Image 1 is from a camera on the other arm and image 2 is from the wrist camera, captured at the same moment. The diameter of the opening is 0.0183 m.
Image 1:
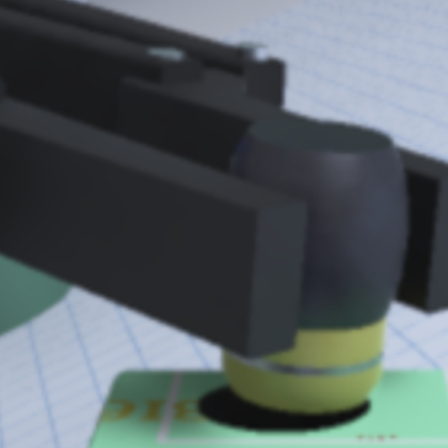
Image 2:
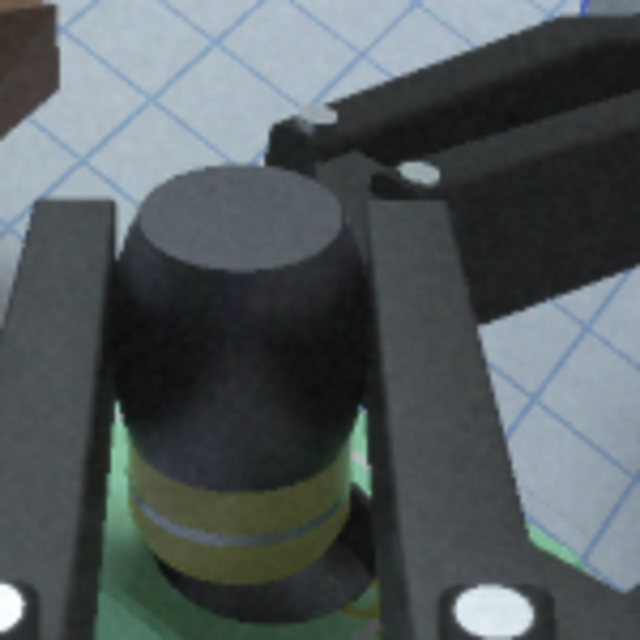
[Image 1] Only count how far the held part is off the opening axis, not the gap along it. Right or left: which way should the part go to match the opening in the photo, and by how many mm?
Left, 1.7 mm
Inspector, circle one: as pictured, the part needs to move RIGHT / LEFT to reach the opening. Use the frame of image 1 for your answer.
Left
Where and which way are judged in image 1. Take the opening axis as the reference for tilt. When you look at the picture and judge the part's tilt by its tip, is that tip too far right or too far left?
The tip is too far left.
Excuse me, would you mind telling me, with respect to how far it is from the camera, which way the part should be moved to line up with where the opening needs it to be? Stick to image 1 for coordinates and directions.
Nearer the camera
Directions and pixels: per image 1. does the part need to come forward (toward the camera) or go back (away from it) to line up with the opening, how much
forward, 1.7 mm
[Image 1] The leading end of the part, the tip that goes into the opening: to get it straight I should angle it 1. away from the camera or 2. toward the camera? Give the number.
2
